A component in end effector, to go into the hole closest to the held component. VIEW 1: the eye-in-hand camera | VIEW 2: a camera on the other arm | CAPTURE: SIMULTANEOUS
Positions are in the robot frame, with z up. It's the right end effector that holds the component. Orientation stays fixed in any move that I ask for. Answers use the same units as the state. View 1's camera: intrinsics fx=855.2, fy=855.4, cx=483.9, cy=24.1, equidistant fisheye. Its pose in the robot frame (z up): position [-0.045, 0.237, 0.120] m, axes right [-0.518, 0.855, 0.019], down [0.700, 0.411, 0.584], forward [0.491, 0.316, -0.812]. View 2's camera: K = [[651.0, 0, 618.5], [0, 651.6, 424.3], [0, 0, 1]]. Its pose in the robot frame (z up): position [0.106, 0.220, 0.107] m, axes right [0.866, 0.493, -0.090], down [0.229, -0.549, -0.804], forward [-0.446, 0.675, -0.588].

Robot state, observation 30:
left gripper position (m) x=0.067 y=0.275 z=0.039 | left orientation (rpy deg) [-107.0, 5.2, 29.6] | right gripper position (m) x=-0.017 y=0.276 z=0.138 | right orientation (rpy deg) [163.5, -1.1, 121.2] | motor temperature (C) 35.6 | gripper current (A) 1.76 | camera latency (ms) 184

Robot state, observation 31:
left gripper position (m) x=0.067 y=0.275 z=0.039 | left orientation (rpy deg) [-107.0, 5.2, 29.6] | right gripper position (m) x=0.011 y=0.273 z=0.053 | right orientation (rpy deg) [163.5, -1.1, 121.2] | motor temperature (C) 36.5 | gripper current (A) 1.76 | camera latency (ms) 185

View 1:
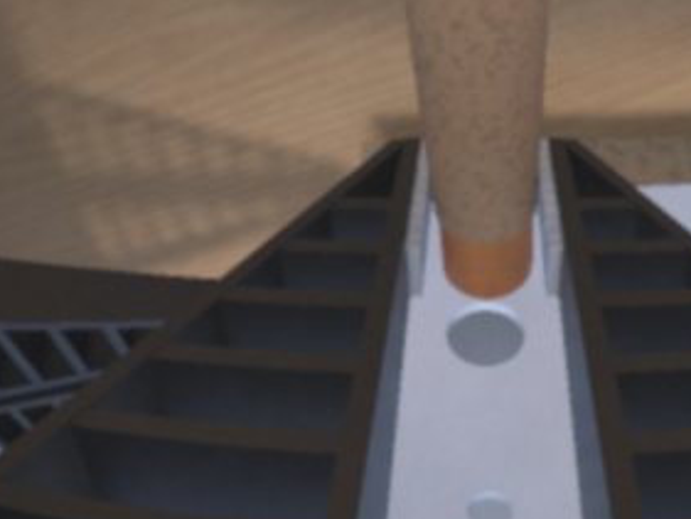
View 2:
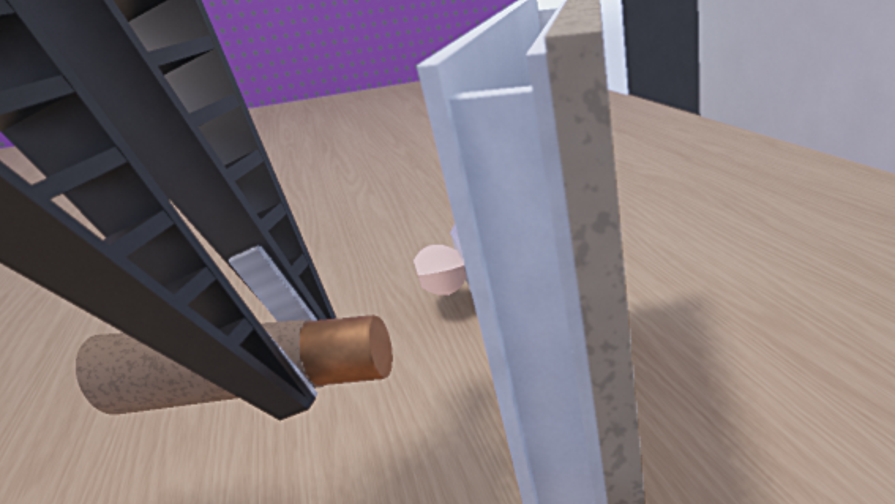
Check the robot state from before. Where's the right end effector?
x=0.011 y=0.273 z=0.053
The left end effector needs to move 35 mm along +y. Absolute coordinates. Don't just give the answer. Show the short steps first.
Now at x=0.067 y=0.275 z=0.039
Move by x=0.000 y=0.035 z=0.000
x: 0.067 + 0.000 = 0.067
y: 0.275 + 0.035 = 0.310
z: 0.039 + 0.000 = 0.039
=> x=0.067 y=0.310 z=0.039
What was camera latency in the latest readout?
185 ms
